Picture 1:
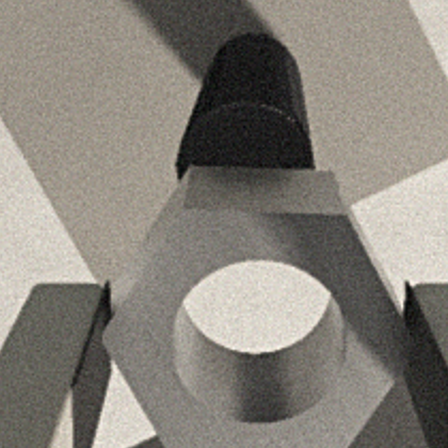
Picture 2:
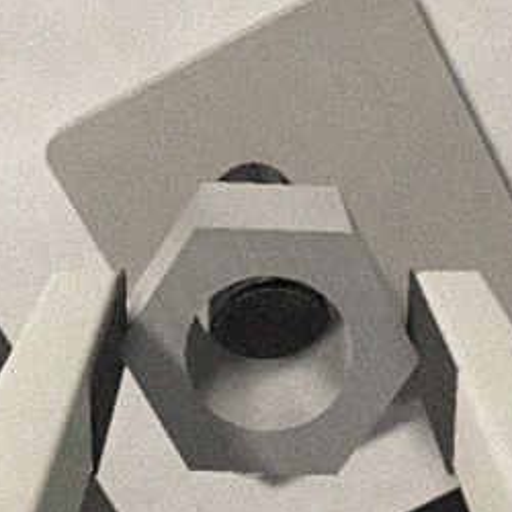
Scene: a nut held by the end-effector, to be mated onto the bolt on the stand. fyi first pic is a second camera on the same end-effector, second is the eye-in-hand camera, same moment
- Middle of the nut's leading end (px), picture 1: [255, 282]
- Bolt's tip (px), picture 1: [245, 169]
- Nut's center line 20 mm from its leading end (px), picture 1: [259, 342]
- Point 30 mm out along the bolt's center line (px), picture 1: [238, 234]
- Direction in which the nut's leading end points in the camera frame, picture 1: [0.00, -0.18, 0.98]
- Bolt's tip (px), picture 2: [272, 350]
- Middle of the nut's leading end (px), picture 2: [265, 293]
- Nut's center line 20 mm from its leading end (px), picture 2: [268, 353]
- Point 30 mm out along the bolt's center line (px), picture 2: [286, 452]
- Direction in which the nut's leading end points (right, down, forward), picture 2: [0.00, -0.18, 0.98]
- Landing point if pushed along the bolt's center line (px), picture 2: [261, 269]
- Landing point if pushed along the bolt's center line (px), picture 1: [256, 259]
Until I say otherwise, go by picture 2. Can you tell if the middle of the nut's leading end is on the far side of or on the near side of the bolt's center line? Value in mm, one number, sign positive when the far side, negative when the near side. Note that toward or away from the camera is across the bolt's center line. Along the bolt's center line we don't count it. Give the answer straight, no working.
-16
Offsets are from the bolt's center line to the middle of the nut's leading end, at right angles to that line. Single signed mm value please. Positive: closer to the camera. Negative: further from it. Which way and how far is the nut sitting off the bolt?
16
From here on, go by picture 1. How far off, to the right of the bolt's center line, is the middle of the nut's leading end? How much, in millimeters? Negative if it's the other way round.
3
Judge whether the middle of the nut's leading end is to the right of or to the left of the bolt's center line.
Right
